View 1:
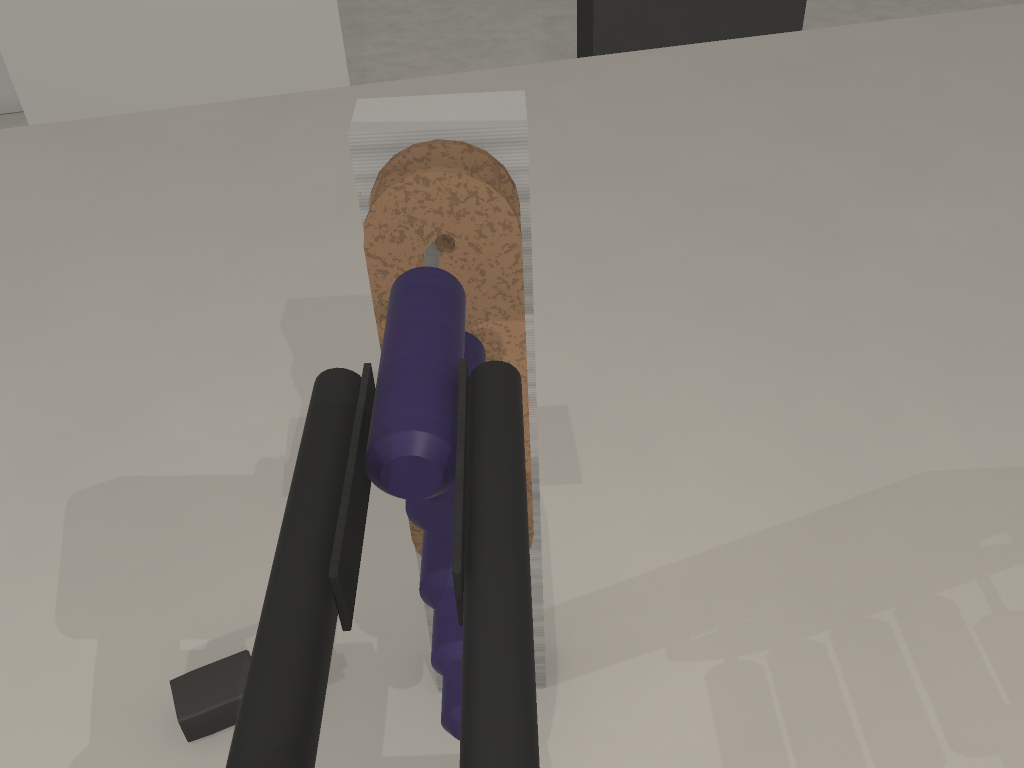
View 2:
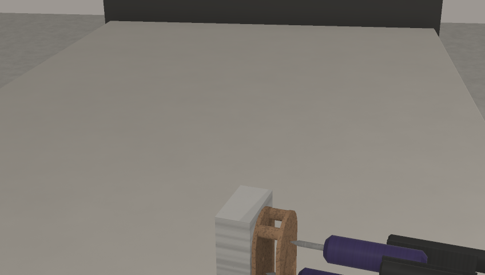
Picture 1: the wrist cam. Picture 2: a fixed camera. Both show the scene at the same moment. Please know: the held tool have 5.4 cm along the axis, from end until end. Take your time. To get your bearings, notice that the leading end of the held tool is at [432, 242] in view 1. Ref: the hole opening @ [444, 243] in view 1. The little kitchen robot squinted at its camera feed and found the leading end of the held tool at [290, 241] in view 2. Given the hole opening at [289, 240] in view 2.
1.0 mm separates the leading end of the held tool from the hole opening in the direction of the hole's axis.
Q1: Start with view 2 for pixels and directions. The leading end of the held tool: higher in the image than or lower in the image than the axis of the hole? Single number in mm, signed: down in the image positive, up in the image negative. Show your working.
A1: Tip at [290, 241], hole at [289, 240]
Gap along the axis ≈ 1.0 mm
Pushed straight in, it lands at [288, 241]
Its miss has a component of 0.6 px down in the image
Scale that way ≈ 2.46 px/mm
Offset = 0.6 / 2.46 = 0.2 mm
Answer: +0.2

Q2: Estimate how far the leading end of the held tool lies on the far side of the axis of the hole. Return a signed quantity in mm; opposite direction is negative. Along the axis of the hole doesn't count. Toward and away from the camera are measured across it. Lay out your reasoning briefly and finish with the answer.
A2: View 2: tip at [290, 241], hole at [289, 240]
View 1: tip at [432, 242], hole at [444, 243]
Let g be the gap along the axis, d the offset away from view 2's camera, and s the offset downward in view 2
s ≈ 0.2 mm
In view 2 it looks 0.5 mm out along the axis: 0.97 g + 0.23 d = 0.5
In view 1 it looks -1.9 mm across the axis (right is positive): 0.91 d - 0.41 s = -1.9
Solving: g = 1.0 mm, d = -2.0 mm
Answer: -2.0
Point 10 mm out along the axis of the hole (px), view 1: [442, 276]
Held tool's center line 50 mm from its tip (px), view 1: [413, 453]
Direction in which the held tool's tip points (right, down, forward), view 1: [-0.02, -0.63, 0.78]
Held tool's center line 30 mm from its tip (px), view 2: [363, 254]
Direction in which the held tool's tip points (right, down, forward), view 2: [-0.94, -0.12, 0.32]
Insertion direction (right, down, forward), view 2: [-0.94, -0.12, 0.32]
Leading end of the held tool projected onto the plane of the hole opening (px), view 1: [433, 239]
